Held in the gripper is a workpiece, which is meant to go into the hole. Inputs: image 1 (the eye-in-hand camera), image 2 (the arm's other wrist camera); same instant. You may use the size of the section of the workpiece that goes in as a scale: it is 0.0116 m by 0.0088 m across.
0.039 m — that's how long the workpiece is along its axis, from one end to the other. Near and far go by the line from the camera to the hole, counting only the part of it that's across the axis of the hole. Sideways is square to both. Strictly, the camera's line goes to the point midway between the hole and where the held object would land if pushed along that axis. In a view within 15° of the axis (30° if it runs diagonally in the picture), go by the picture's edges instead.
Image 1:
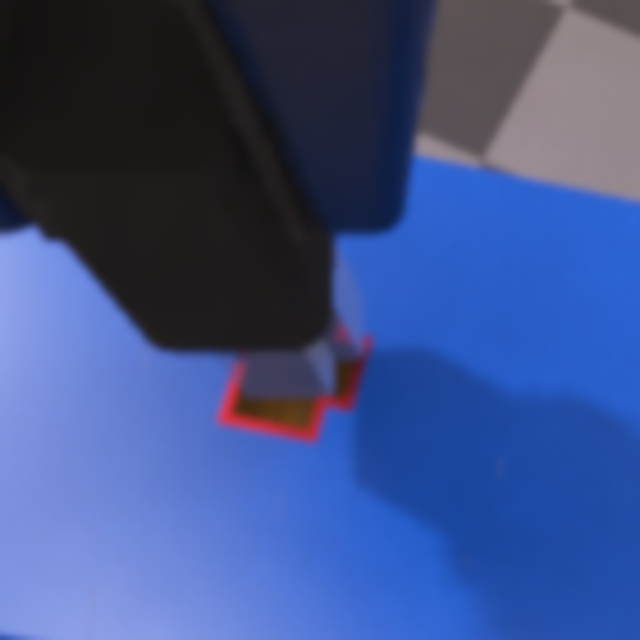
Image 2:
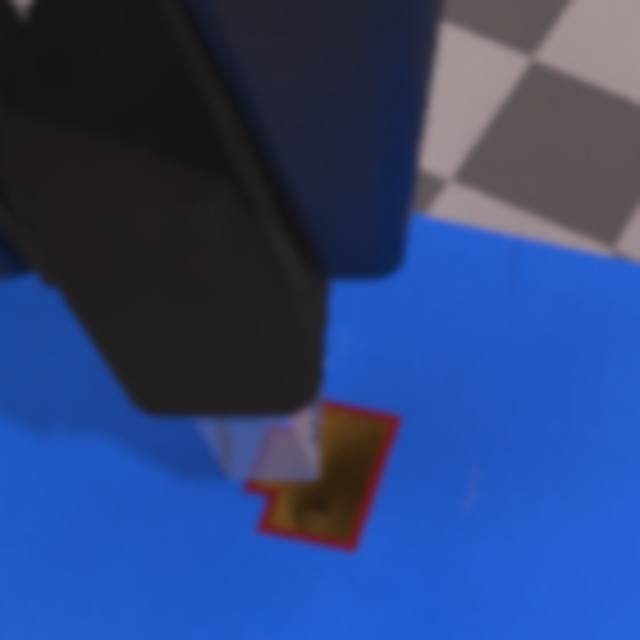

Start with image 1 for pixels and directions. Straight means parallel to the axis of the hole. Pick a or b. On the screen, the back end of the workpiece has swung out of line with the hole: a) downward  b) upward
b
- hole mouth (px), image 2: (330,472)
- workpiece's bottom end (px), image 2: (280,414)
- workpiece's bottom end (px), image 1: (294,332)
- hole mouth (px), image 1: (288,359)

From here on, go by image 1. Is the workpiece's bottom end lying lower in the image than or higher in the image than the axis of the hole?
lower

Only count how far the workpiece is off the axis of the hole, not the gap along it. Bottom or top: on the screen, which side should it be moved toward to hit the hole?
top
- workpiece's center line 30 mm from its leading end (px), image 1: (175,134)
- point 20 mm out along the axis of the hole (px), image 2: (287,344)
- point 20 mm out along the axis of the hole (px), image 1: (215,265)
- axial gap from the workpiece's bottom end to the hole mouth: 8.4 mm
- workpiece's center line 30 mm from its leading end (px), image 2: (175,187)
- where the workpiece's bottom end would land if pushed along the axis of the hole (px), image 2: (299,464)

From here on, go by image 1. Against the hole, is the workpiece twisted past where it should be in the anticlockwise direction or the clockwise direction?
anticlockwise

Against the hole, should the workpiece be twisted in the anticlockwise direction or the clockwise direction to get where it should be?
clockwise
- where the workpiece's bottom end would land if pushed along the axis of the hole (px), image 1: (320,367)

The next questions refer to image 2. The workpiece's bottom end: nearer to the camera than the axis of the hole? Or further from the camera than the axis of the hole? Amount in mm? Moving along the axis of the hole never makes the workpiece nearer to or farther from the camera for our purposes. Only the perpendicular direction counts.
further, 1.7 mm

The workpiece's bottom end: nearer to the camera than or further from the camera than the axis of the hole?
further
